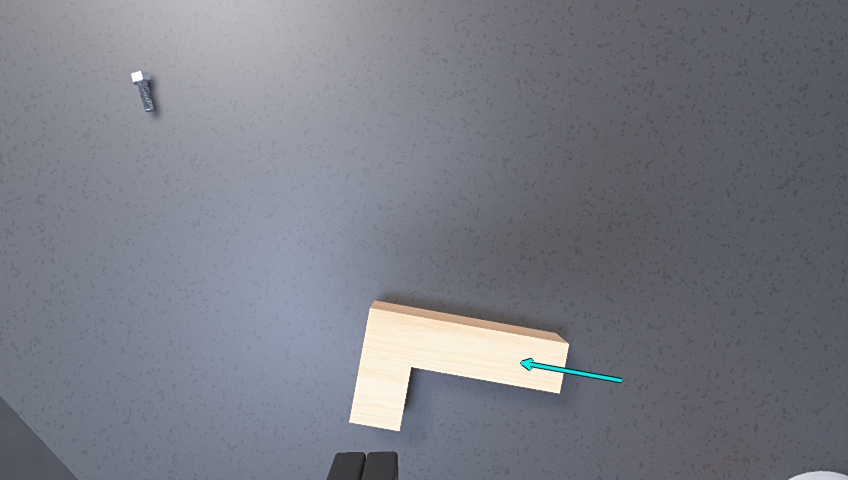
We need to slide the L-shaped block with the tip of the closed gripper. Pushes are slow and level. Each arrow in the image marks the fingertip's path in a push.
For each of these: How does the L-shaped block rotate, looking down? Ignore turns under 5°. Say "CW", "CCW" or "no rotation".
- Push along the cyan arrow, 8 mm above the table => no rotation
